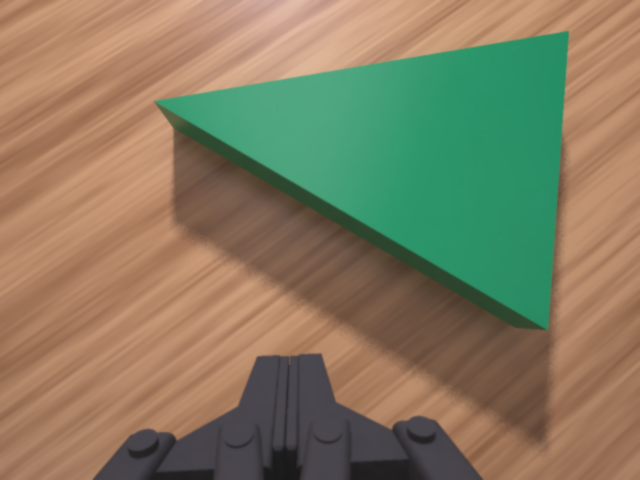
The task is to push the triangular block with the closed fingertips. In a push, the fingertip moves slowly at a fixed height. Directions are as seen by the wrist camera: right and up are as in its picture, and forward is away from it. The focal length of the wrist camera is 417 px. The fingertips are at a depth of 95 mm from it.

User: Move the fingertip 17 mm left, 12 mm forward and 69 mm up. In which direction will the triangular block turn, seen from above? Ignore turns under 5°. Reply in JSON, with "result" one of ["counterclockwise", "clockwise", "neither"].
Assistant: {"result": "clockwise"}

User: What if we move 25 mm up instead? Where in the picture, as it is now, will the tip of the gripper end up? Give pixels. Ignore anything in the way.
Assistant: (290, 271)

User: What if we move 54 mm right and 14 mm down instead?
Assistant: (526, 442)

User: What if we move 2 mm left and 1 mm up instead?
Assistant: (281, 376)

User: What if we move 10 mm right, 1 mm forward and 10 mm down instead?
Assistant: (333, 420)

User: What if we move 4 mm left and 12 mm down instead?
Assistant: (274, 431)

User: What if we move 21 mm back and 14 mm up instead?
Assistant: (282, 341)
